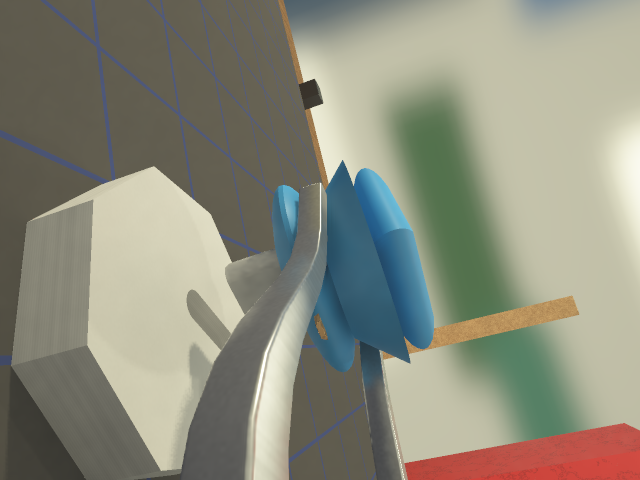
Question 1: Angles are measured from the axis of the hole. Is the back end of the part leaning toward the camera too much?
No
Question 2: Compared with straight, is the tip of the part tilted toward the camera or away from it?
The tip is tilted 7° toward the camera.
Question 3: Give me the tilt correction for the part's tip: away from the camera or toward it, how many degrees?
Away from the camera, 7°
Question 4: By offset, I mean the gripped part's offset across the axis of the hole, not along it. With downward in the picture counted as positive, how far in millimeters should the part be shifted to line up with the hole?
+3.7 mm
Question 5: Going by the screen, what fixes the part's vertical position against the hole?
Bring it lower
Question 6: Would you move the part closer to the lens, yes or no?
No
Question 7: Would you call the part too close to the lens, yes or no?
Yes
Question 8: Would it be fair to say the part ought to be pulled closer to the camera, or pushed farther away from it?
pushed
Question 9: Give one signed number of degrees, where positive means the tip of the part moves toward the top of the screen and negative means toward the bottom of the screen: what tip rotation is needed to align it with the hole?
3
